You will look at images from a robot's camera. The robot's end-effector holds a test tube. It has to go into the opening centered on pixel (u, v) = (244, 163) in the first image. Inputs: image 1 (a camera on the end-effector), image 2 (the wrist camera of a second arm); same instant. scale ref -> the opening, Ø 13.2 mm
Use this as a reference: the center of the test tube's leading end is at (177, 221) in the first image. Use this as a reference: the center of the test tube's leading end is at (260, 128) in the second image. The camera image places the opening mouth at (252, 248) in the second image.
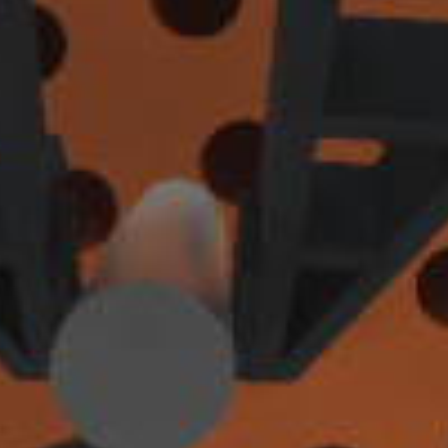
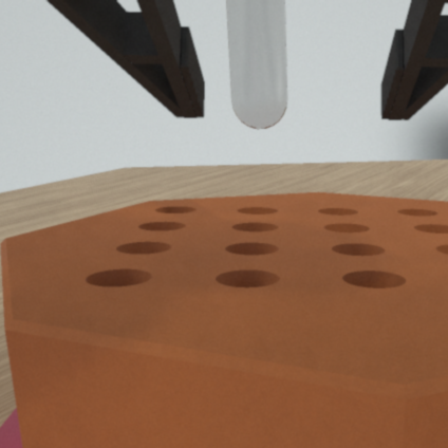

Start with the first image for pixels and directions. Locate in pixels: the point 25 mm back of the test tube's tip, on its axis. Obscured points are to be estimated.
(172, 242)
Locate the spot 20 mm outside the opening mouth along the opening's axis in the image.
(248, 176)
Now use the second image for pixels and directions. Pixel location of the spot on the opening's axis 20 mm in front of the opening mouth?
(251, 164)
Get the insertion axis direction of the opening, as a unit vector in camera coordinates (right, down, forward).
[-0.02, 0.94, 0.34]
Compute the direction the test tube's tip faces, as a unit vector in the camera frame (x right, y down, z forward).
[0.02, 0.94, 0.33]
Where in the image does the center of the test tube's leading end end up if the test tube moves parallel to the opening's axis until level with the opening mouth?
(261, 259)
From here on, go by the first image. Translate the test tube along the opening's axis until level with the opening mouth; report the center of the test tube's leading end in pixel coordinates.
(181, 196)
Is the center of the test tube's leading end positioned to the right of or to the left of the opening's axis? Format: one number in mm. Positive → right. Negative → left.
-9
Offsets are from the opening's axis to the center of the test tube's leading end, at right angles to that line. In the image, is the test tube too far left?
Yes
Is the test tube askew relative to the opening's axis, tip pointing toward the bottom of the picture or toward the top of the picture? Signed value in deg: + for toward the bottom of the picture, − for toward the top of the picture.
2
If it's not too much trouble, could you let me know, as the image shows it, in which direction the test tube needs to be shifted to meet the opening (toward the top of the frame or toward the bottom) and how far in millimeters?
Toward the top of the frame, 5 mm
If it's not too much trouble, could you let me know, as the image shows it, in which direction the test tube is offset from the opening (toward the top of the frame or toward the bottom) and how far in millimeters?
Toward the bottom of the frame, 5 mm
